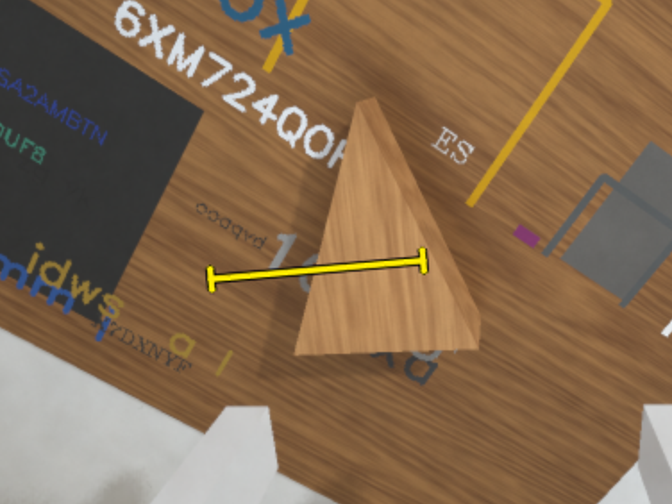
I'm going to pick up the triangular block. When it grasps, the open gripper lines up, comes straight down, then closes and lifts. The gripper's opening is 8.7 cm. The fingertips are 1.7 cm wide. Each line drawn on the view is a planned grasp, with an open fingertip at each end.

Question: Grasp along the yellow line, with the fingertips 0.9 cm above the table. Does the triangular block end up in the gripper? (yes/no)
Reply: no
